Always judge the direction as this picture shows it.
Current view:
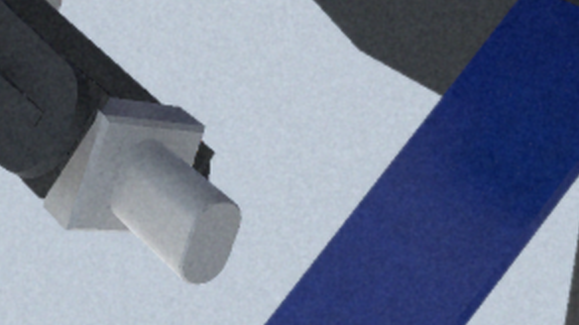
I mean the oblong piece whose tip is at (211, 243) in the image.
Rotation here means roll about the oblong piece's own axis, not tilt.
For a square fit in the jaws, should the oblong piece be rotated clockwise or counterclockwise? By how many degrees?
clockwise, 18 degrees
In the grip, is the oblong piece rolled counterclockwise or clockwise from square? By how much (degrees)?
counterclockwise, 18 degrees
